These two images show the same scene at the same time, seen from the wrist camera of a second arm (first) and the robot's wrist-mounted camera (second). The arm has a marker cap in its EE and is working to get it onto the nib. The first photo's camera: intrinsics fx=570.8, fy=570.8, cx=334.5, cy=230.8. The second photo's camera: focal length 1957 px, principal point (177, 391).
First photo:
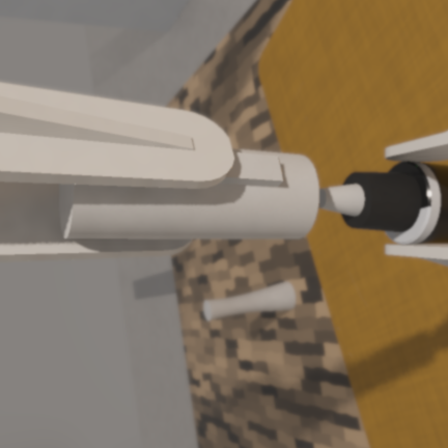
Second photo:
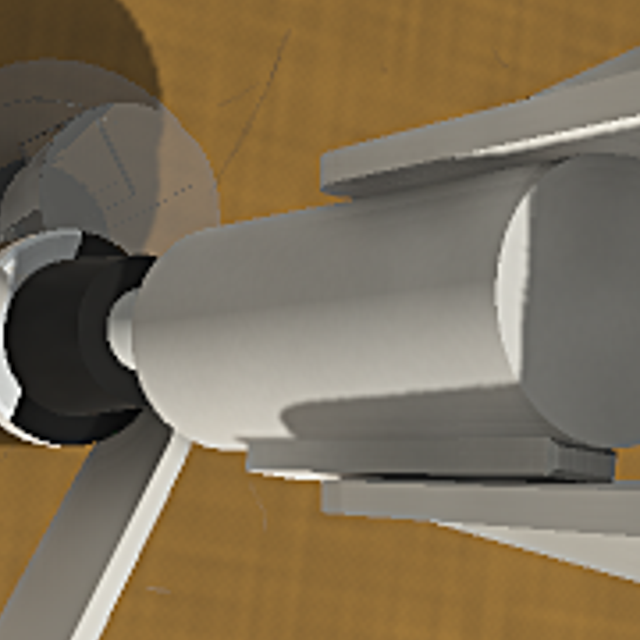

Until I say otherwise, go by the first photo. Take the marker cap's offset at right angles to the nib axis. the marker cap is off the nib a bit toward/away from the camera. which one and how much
toward, 2 mm
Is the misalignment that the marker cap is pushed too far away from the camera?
No
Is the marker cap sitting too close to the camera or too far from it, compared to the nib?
Too close
